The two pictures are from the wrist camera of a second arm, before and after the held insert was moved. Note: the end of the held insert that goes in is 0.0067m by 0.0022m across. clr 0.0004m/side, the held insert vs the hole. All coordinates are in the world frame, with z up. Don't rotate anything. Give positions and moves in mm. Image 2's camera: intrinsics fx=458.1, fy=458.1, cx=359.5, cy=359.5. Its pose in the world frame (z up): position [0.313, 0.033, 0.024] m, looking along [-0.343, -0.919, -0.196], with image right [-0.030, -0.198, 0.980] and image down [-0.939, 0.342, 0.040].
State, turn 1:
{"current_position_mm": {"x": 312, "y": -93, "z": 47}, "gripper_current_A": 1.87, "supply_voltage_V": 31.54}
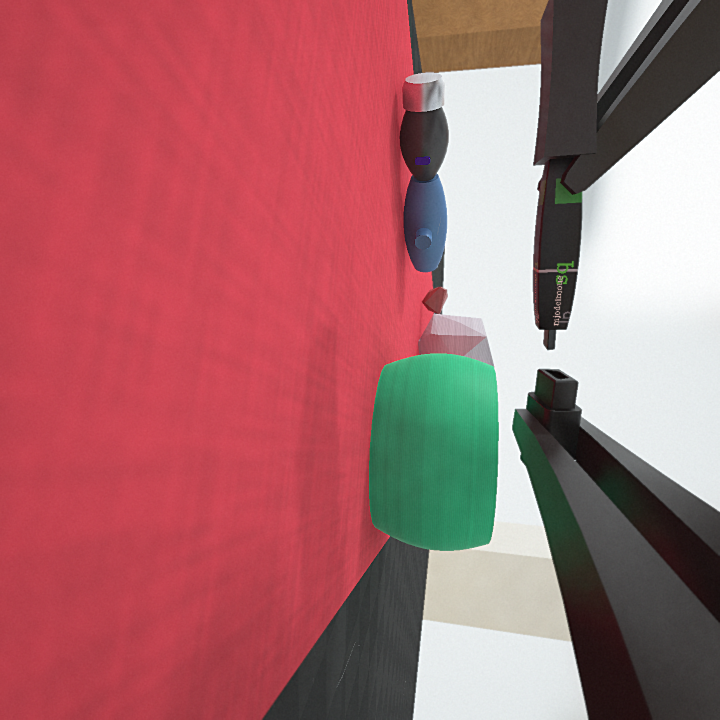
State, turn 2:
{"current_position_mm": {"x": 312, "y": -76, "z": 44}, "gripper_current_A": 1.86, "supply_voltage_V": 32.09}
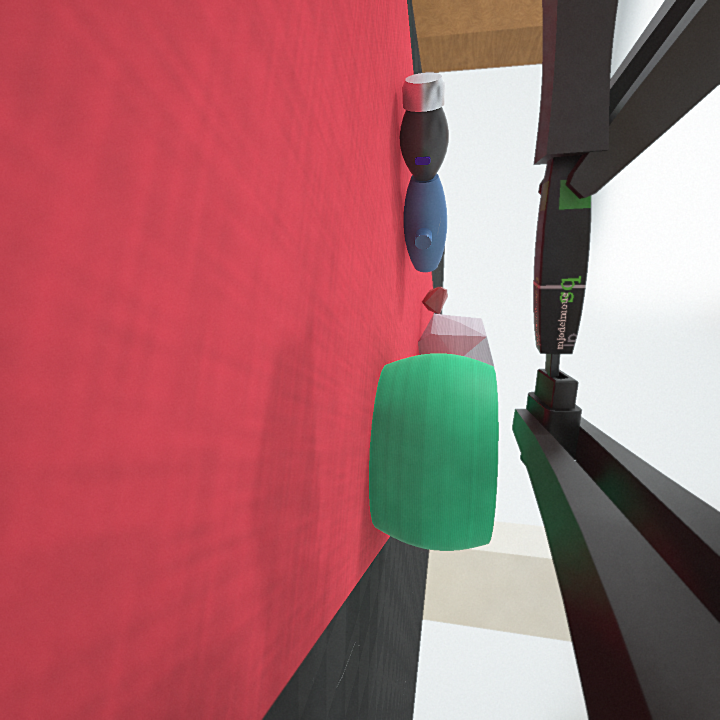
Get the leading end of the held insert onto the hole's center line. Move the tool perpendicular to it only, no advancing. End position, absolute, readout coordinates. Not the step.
{"x": 312, "y": -76, "z": 45}
